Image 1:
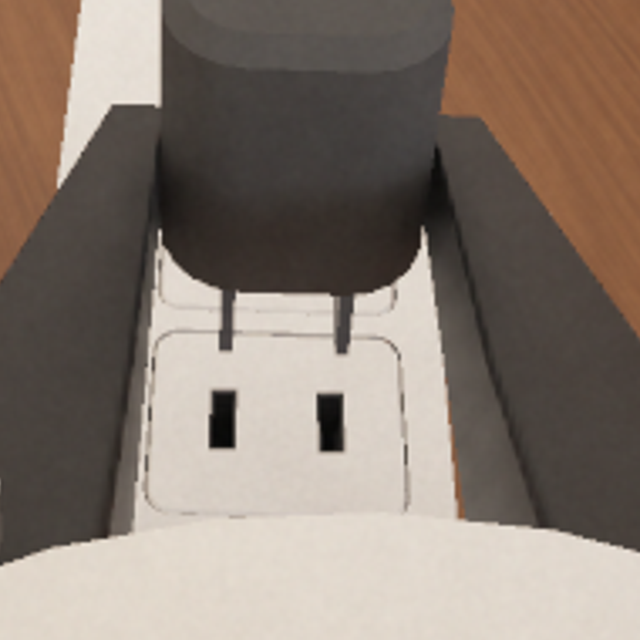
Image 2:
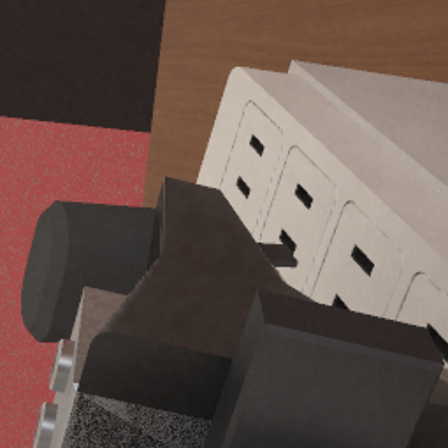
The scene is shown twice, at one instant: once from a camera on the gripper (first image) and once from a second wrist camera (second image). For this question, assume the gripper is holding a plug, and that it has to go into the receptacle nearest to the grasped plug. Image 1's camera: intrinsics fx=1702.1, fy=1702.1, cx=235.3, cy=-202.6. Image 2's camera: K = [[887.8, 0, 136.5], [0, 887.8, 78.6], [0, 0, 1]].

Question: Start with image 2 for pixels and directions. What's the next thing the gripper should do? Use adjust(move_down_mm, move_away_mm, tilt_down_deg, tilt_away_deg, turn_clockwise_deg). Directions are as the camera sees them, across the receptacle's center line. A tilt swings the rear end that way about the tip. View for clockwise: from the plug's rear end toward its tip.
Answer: adjust(0.0, 0.0, 0, 0, 0)
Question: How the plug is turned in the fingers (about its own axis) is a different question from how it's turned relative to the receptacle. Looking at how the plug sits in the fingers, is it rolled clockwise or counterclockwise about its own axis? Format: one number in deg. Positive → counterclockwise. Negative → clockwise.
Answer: 0
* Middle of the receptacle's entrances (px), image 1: [276, 420]
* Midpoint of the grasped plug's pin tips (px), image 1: [283, 331]
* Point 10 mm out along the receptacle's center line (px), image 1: [280, 370]
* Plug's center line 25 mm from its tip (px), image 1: [294, 183]
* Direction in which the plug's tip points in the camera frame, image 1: [-0.03, 0.80, 0.60]
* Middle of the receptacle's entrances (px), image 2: [352, 285]
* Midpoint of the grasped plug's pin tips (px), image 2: [282, 282]
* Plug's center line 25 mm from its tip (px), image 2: [172, 277]
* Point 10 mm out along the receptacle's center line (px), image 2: [312, 283]
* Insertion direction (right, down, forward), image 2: [0.92, 0.12, 0.36]
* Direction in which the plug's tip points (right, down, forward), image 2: [0.92, 0.12, 0.36]
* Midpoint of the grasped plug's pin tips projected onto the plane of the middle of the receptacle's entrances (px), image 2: [352, 285]
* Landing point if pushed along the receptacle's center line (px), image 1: [276, 420]
